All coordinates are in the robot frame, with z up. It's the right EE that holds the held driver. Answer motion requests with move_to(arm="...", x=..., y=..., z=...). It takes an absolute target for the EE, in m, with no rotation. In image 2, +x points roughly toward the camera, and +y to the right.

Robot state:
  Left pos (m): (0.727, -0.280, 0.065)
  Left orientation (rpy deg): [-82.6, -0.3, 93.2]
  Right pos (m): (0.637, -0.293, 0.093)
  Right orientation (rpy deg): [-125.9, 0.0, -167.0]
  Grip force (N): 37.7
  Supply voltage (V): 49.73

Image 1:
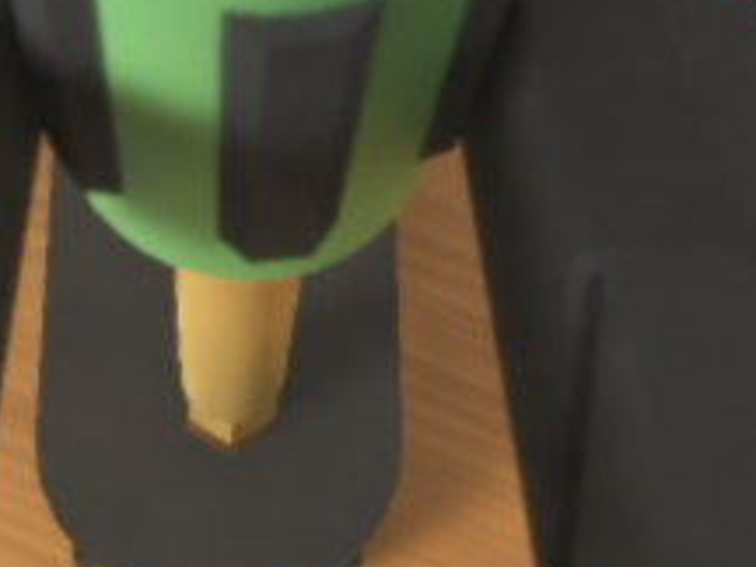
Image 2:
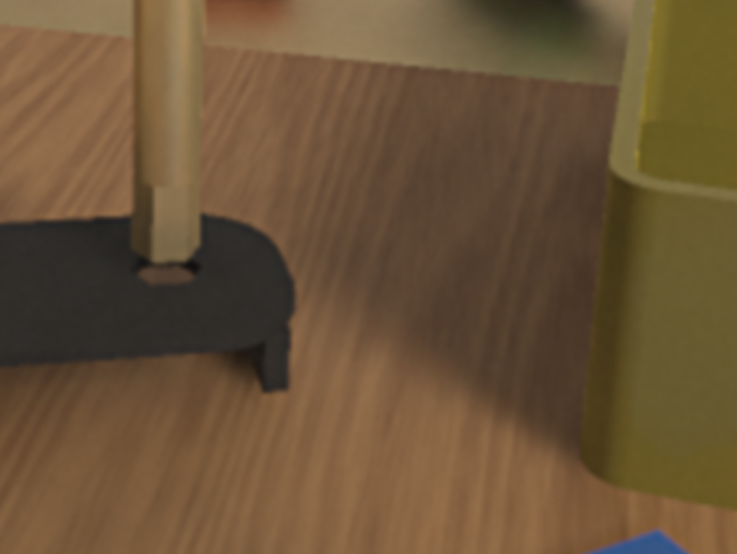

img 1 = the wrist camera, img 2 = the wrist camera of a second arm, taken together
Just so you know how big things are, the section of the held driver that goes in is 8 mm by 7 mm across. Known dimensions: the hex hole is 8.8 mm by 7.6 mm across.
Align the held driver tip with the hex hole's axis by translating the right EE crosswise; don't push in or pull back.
move_to(arm="right", x=0.637, y=-0.293, z=0.093)
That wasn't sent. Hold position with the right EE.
move_to(arm="right", x=0.637, y=-0.293, z=0.093)
